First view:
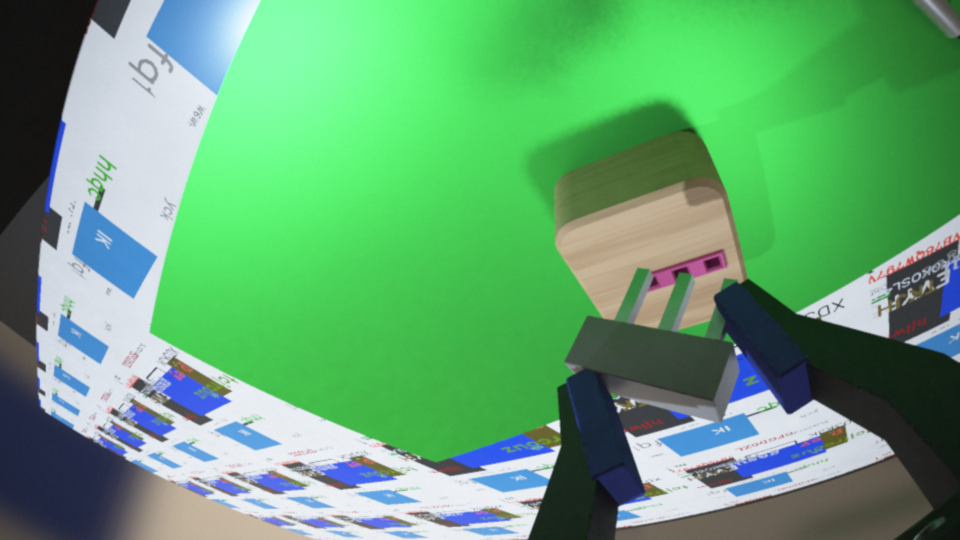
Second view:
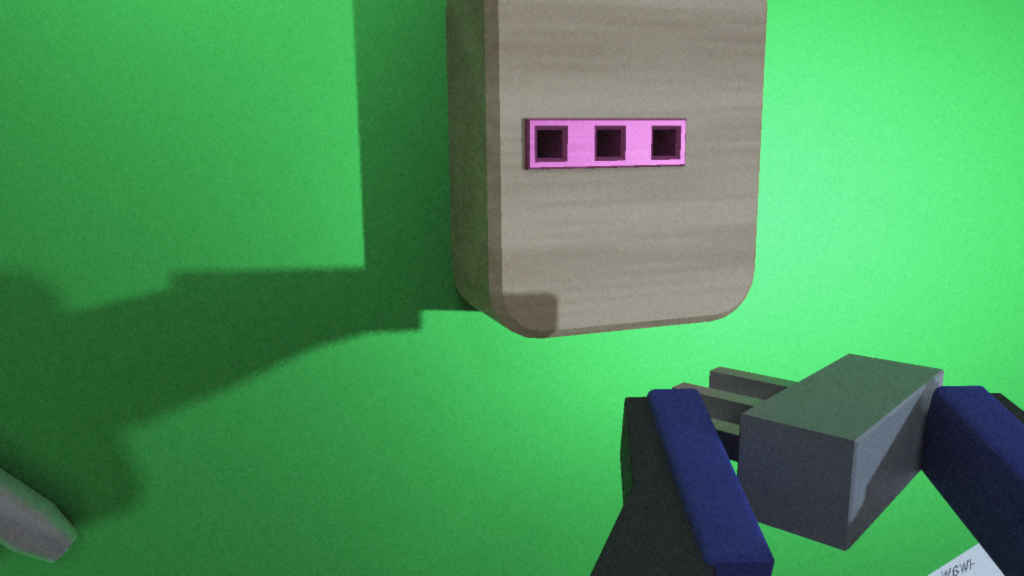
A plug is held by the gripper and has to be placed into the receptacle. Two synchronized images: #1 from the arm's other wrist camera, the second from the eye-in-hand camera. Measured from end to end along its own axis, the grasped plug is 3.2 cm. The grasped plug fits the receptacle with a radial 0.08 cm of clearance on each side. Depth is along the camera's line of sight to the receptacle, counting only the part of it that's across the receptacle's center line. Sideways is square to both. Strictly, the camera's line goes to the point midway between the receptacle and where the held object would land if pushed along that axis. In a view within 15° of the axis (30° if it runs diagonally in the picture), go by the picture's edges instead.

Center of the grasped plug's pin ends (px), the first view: x=687, y=277
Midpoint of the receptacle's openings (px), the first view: x=681, y=274
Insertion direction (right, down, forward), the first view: [0.09, -0.74, 0.67]
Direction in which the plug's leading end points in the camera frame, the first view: [0.49, -0.79, 0.38]
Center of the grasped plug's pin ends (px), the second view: x=677, y=395
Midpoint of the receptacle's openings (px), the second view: x=610, y=143
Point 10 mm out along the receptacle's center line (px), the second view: x=636, y=142
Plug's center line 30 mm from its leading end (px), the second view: x=882, y=444
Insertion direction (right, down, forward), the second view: [-0.34, -0.17, 0.93]
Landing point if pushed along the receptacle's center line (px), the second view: x=585, y=344
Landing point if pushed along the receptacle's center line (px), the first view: x=664, y=192
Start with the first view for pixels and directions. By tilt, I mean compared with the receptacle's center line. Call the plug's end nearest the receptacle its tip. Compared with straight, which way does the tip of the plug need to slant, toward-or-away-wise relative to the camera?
Away from the camera
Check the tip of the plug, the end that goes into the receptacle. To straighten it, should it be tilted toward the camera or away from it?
Away from it
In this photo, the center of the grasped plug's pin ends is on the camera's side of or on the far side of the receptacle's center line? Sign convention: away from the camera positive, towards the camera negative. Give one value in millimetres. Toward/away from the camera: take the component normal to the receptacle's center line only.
-38.9
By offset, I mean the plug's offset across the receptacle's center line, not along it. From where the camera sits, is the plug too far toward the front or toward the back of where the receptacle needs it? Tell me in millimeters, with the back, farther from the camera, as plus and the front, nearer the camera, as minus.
-38.9 mm
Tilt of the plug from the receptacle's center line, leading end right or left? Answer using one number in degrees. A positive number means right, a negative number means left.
29
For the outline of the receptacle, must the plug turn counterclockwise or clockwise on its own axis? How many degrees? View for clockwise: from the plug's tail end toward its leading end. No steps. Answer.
Counterclockwise, 1°
